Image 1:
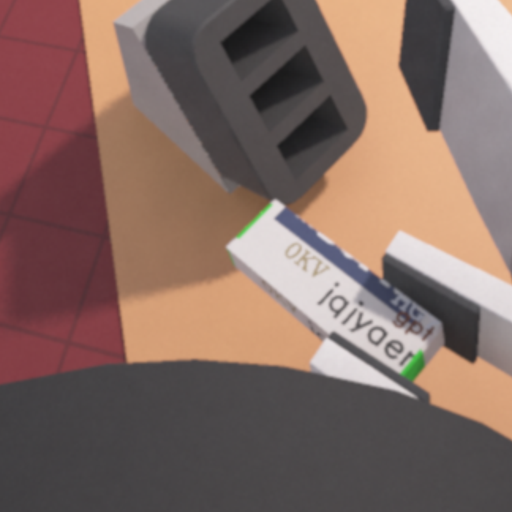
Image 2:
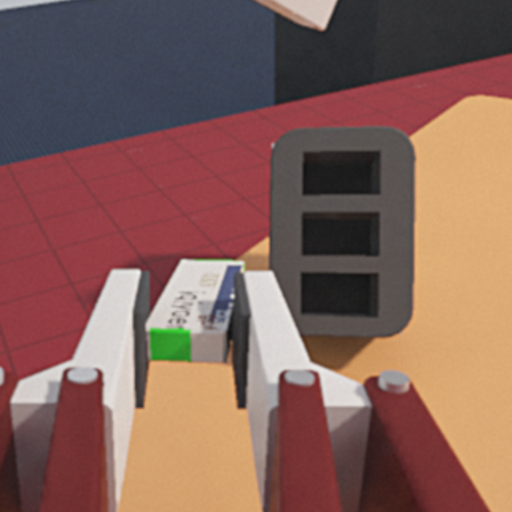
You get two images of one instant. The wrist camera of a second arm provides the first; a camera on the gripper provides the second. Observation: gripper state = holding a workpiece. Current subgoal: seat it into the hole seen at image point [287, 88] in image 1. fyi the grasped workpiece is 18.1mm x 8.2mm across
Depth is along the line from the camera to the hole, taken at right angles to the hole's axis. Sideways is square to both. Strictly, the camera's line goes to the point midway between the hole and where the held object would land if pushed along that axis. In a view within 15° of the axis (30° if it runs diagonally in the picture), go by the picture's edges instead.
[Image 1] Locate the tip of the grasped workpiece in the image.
(252, 230)
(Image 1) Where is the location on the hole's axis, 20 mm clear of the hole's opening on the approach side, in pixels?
(333, 103)
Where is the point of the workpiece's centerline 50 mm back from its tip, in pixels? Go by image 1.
(409, 355)
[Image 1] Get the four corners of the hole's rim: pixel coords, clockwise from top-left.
(248, 95), (305, 44), (324, 81), (269, 132)
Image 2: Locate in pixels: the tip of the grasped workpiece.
(213, 273)
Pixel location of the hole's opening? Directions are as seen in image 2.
(340, 233)
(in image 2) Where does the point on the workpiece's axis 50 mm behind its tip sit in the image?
(186, 341)
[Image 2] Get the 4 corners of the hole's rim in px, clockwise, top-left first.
(301, 211), (380, 211), (379, 256), (301, 255)
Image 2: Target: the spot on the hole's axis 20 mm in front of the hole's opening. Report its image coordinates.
(345, 228)
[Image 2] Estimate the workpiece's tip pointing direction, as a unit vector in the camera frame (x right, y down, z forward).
[0.15, -0.31, 0.94]
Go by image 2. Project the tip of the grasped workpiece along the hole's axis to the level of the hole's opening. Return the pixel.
(219, 274)
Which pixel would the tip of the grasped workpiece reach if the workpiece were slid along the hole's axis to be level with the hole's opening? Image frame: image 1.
(215, 208)
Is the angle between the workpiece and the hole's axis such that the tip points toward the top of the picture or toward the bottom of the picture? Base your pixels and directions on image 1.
up
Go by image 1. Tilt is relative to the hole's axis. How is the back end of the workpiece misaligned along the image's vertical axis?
Tilted down
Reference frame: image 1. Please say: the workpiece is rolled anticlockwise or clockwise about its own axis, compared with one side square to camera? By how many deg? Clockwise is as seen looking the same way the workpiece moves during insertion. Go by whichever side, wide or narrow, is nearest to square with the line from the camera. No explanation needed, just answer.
clockwise, 18 degrees
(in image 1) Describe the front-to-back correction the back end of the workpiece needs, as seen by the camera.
Leaning toward the camera
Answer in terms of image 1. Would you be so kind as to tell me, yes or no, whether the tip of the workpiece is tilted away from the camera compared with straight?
No
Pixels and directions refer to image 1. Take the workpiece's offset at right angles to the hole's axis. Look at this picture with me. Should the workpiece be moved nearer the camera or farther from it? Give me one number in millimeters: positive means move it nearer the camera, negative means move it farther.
-7.5 mm
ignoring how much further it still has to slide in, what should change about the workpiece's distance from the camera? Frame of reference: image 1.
make it farther
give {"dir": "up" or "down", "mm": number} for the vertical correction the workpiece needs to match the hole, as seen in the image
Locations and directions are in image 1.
{"dir": "up", "mm": 39.1}
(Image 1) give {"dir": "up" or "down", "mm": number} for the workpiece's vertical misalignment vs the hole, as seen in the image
{"dir": "down", "mm": 39.1}
